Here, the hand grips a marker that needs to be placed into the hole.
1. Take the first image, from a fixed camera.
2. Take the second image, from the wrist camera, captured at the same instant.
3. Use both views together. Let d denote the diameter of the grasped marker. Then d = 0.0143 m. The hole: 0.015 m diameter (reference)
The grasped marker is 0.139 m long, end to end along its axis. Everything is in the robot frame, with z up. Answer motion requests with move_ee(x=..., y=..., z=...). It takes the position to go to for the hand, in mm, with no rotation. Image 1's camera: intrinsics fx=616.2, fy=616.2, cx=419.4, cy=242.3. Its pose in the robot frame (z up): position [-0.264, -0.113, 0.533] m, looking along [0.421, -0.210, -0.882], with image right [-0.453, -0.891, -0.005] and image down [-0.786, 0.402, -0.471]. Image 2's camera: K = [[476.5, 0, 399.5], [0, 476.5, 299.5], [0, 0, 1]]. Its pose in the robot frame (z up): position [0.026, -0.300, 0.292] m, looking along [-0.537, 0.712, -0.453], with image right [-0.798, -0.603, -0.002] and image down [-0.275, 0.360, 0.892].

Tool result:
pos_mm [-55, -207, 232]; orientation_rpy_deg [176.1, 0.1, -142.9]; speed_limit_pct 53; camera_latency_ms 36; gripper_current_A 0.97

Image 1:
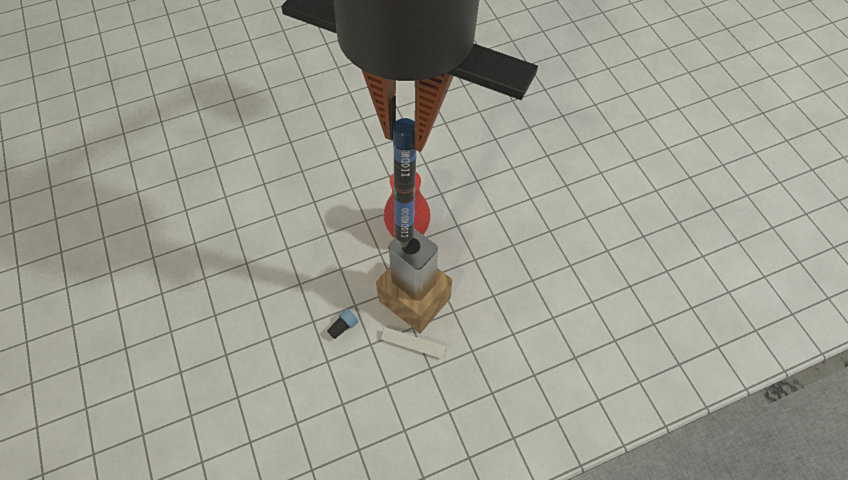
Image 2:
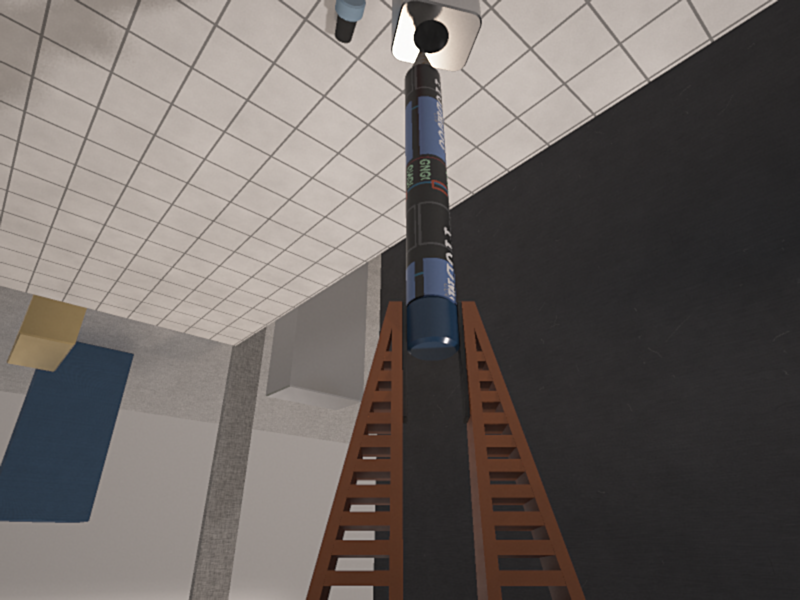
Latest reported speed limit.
53%

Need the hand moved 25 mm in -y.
move_ee(x=-55, y=-232, z=232)

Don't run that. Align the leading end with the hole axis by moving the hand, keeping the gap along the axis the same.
move_ee(x=-55, y=-213, z=232)
